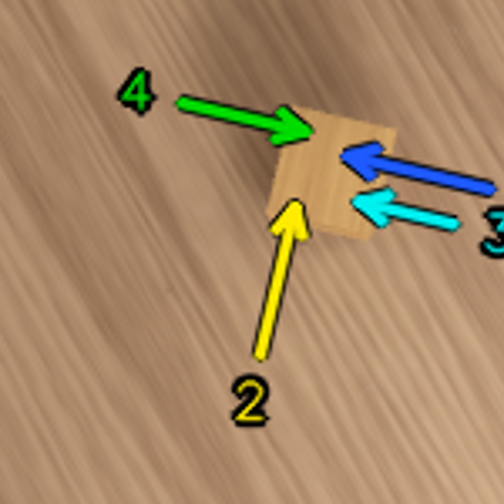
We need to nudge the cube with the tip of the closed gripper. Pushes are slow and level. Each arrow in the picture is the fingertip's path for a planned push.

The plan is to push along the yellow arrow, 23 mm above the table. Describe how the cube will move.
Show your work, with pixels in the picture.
The push goes from (260, 355) to (295, 206).
In the picture, it goes mostly up.
The center of mass is at (330, 175).
The push's line passes left of the center of mass.
Pushing up, left of the center of mass, turns it clockwise.
Answer: It slides, and turns clockwise by about 15° (seen from above).
